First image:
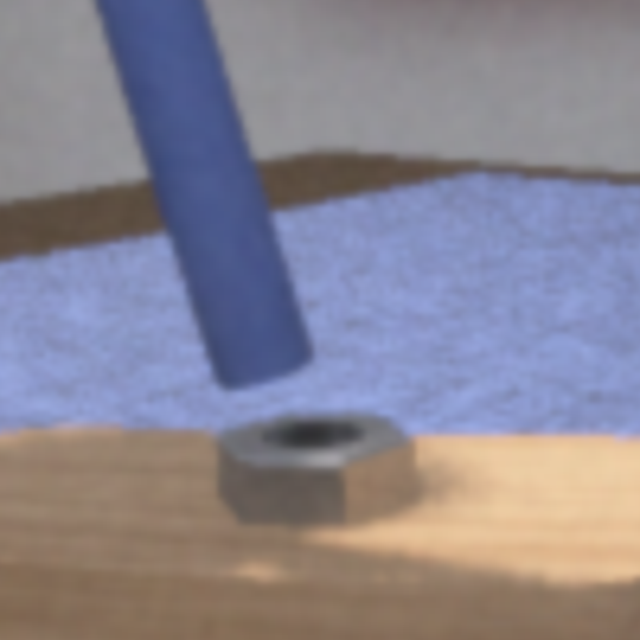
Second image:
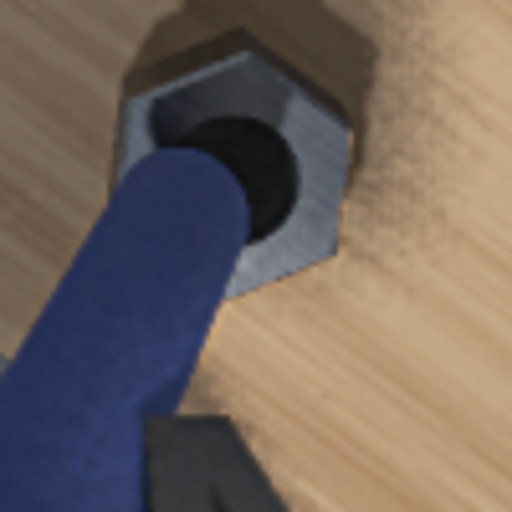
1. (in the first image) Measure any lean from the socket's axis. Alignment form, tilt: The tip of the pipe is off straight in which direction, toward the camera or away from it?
The tip is off straight by 5° away from the camera.
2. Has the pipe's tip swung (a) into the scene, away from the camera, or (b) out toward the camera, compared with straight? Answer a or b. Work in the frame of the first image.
a
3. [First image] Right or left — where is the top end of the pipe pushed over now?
It is pushed over to the left.
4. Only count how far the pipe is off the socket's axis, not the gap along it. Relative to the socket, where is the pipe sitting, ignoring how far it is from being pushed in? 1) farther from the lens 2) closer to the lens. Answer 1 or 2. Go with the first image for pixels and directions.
2
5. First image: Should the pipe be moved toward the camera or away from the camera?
away from the camera
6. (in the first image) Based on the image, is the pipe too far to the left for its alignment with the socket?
Yes
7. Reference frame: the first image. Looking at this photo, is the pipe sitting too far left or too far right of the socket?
It's sitting too far left.
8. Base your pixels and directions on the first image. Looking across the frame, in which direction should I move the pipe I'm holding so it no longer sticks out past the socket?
To the right.
